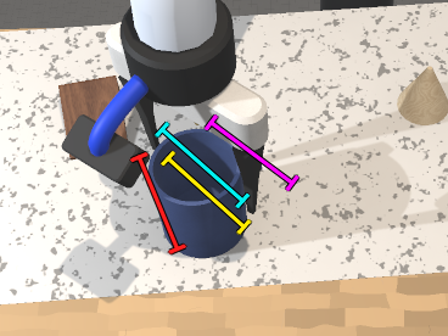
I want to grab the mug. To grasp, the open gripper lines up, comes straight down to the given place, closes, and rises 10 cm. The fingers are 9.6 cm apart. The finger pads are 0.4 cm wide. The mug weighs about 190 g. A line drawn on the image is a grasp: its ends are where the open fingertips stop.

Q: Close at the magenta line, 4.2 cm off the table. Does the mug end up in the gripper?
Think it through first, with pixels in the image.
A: Open fingertips: (211, 122) and (292, 183)
Way in: clear.
The fingers overlap it by 3.1 cm from their tips.
Width at the pads: 1.1 cm
Once gripped, the pads press on it head-on.
Weight: about 190 g
Center of mass: (206, 194), 5.4 cm horizontally from the middle of where it's gripped
The pads can hold that.
Answer: Yes.
